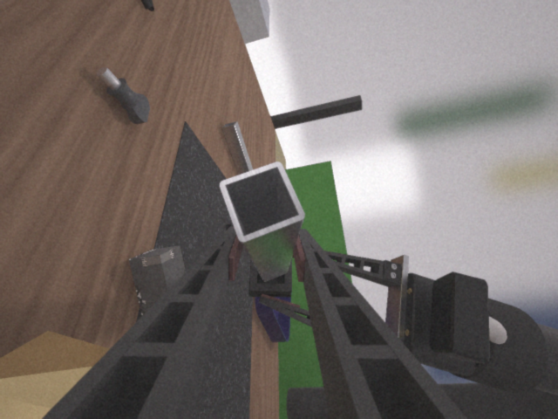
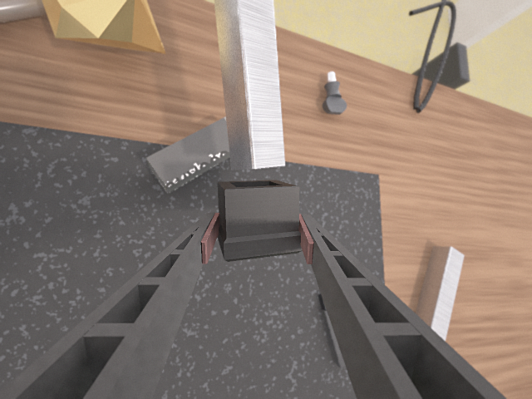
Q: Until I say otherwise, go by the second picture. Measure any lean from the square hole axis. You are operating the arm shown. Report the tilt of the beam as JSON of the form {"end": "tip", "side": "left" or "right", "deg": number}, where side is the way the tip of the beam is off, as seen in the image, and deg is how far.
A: {"end": "tip", "side": "right", "deg": 4}
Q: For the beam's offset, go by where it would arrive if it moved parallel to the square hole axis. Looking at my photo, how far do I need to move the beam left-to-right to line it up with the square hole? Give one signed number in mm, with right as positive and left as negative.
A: -1.8 mm
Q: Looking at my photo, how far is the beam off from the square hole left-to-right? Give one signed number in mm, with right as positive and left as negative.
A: +1.8 mm
